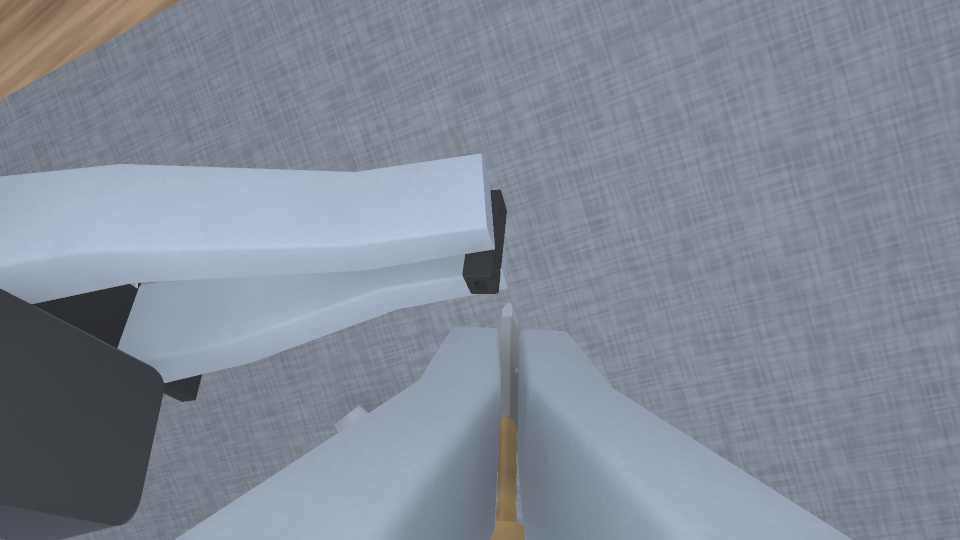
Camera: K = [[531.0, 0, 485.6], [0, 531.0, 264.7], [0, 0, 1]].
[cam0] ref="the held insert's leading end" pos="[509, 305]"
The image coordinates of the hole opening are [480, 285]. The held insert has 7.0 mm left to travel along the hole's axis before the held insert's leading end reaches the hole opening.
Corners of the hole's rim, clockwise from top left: [473, 281], [483, 281], [487, 290], [477, 290]
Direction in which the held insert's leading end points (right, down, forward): [0.04, -0.78, 0.62]
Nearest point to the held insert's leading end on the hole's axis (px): [477, 314]
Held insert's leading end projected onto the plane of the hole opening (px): [512, 275]
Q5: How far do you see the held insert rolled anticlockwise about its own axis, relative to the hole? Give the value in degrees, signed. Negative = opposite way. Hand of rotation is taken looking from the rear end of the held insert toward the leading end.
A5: 7
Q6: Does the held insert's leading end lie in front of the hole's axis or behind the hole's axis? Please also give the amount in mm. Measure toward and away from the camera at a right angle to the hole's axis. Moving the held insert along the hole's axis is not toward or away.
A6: In front, 6.0 mm
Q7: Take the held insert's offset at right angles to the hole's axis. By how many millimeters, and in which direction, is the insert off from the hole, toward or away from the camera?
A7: 6.0 mm toward the camera
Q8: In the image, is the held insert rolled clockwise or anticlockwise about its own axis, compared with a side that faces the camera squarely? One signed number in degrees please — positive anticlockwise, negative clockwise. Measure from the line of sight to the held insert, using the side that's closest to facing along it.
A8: 17
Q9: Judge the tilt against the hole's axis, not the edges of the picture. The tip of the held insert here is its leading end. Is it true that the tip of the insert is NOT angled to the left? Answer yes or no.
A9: no
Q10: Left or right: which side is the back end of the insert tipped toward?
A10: Right
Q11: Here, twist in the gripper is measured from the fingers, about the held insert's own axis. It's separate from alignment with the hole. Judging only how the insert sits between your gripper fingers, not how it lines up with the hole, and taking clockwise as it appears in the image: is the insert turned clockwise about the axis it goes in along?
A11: No
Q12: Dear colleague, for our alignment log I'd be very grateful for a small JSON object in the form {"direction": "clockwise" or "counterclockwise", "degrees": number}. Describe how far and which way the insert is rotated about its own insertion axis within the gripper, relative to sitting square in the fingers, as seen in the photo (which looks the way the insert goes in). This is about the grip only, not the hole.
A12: {"direction": "counterclockwise", "degrees": 19}
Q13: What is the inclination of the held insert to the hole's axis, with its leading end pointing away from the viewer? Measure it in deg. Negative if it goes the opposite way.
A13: 7
